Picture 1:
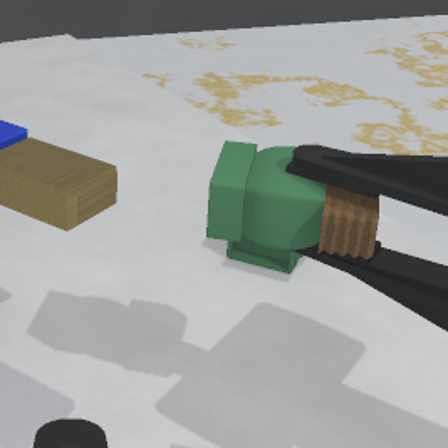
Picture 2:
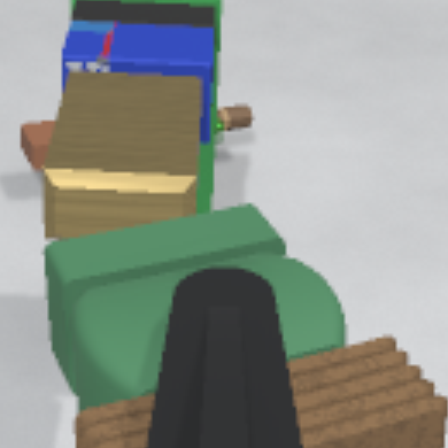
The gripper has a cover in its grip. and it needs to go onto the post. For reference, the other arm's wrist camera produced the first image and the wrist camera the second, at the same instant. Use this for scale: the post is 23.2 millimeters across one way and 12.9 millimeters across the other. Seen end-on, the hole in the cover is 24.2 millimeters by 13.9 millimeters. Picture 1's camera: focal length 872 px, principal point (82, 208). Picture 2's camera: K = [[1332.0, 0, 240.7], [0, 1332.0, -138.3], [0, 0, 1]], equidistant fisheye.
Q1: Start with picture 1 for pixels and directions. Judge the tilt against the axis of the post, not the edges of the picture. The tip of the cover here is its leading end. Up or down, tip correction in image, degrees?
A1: Up 12°
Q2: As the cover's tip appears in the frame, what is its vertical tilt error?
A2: Tip tilted down
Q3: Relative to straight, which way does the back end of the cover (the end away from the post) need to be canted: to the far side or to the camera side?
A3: Camera side
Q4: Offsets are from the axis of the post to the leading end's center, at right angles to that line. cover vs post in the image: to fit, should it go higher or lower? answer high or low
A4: low
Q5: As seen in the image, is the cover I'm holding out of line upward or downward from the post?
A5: upward
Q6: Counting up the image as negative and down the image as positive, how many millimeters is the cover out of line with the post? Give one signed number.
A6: -14 mm
